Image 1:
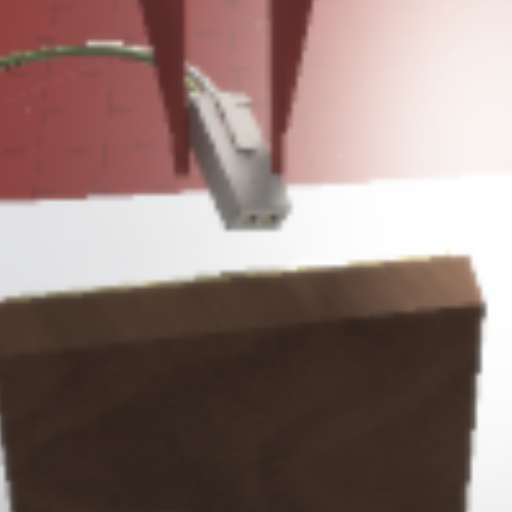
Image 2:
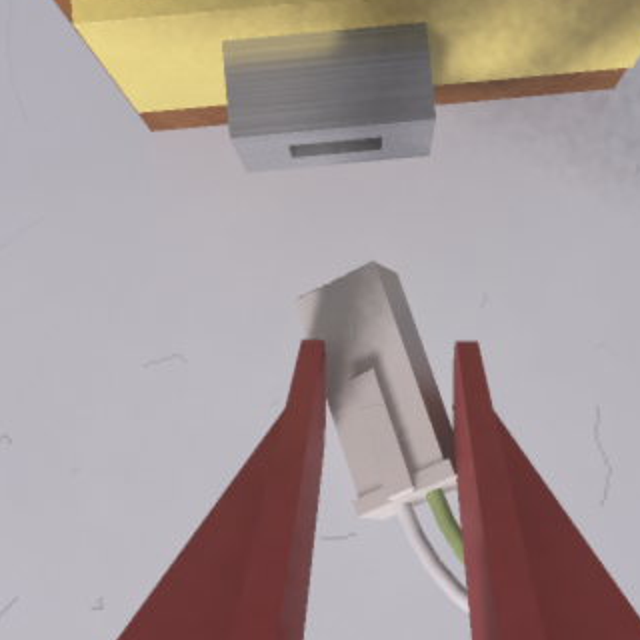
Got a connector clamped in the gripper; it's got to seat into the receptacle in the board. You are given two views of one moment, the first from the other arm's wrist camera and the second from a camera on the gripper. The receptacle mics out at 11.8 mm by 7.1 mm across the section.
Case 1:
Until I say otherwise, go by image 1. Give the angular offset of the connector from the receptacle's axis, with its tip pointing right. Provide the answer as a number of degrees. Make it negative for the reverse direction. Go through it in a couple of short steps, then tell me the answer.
Tip at (260, 220)
20 mm back along its center line: (224, 138)
If it were straight, that would be at (247, 153)
The difference has a component of 19.6 px left
At about 5.29 px/mm, that's 19.6 / 5.29 = 3.7 mm
Its rear end leans asin(3.7 / 20) = 11° that way, so its tip points right
=> 11

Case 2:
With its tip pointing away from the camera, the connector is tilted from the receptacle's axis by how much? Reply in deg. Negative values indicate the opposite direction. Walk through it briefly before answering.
Tip at (260, 220)
20 mm back along its center line: (224, 138)
If it were straight, that would be at (247, 153)
The difference has a component of 22.6 px toward the camera
At about 4.15 px/mm, that's 22.6 / 4.15 = 5.4 mm
Its rear end leans asin(5.4 / 20) = 16° that way, so its tip points away from the camera
=> 16

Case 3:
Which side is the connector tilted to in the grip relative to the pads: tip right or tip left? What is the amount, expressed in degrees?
right, 18°

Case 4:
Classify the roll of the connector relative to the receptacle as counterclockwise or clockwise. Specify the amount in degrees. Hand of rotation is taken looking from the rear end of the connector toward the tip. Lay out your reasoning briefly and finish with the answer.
Across its tip, its midline runs from (233, 220) to (286, 220)
Matched to the receptacle, that would run from (230, 228) to (289, 212)
So it's rolled about 23° counterclockwise
=> counterclockwise, 23°

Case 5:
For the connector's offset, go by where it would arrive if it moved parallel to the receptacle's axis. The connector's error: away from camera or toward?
Toward the camera.

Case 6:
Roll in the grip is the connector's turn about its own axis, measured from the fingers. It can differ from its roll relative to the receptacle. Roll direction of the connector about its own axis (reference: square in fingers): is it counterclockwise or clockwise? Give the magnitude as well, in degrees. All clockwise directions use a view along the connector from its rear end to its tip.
counterclockwise, 26°
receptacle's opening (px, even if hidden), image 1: (272, 310)
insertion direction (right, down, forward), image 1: [0.20, 0.58, -0.79]
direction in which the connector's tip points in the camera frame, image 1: [0.39, 0.73, -0.56]
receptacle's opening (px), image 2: (335, 147)
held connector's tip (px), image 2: (345, 284)
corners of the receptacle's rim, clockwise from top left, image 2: (288, 145), (381, 136), (381, 149), (292, 157)
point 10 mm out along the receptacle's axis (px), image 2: (342, 223)
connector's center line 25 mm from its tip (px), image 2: (409, 474)
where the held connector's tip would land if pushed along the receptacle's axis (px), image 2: (332, 138)
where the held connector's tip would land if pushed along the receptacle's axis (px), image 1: (273, 288)
